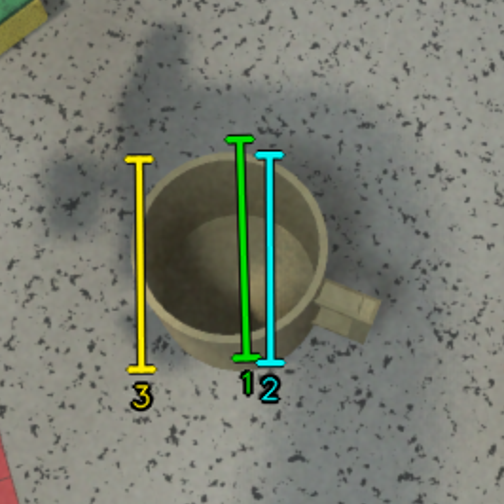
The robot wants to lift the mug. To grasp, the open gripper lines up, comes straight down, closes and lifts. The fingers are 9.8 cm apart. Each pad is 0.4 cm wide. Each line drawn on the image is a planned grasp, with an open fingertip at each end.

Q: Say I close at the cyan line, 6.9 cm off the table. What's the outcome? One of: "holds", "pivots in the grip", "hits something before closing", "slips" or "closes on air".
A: holds
